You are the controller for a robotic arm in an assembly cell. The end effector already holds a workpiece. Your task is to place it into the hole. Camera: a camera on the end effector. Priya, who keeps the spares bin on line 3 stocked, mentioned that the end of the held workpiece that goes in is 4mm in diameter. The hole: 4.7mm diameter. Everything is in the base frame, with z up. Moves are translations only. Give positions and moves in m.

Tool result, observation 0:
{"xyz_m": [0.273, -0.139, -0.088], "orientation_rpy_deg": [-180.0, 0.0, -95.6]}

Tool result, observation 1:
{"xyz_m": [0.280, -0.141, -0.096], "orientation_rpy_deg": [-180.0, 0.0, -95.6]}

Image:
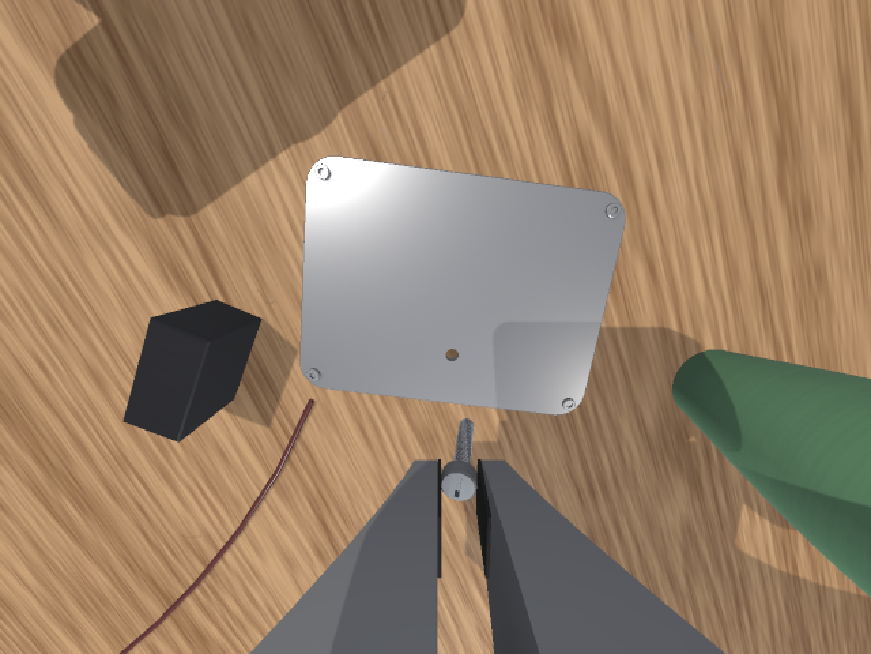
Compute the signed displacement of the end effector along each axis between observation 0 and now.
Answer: [0.007, -0.002, -0.008]
